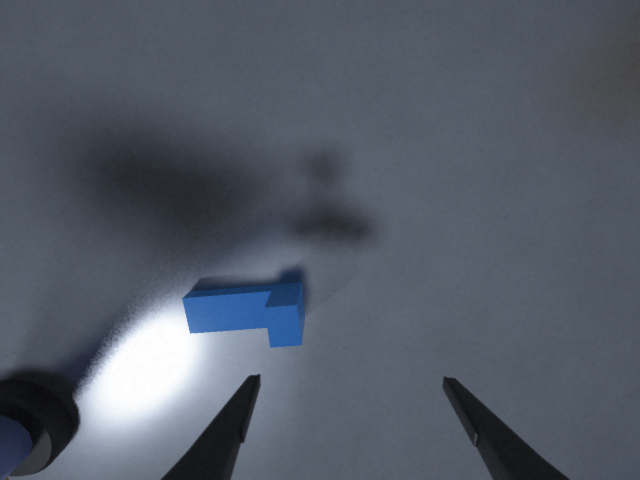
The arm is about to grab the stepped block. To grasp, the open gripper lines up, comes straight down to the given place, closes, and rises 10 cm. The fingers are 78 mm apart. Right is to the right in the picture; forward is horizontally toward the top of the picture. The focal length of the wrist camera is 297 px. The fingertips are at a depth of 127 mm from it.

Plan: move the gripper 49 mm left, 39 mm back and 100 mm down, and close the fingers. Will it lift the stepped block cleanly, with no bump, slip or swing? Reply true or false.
false

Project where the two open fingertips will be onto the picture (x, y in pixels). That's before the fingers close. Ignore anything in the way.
[227, 333] and [326, 334]

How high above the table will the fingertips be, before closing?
19 mm
